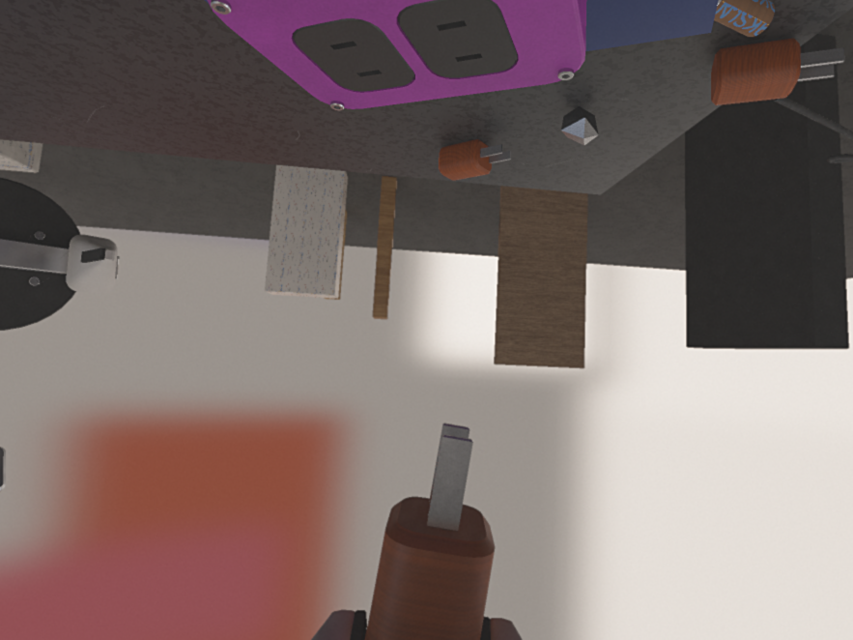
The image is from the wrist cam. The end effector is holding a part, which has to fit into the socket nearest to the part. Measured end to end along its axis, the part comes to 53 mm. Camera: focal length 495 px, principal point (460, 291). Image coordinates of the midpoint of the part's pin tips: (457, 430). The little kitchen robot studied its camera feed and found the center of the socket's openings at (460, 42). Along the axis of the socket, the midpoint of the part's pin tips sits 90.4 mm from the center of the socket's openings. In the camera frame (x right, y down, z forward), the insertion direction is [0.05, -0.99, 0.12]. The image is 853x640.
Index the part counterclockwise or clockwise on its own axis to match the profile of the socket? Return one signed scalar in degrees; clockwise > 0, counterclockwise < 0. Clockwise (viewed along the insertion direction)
-21

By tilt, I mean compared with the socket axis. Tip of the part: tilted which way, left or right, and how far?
7° to the right

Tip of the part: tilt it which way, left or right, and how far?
7° to the left

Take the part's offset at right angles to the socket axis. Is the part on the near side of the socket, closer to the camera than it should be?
Yes

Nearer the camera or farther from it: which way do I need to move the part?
Farther from it.

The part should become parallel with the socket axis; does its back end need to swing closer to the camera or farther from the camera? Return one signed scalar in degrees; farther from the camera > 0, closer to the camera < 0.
-2
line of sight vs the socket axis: 57 degrees
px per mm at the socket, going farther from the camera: 2.6
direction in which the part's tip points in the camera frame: [0.17, -0.98, 0.09]
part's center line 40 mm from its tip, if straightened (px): (447, 629)
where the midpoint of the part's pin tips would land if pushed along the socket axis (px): (475, 41)
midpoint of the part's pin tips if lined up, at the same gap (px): (440, 429)
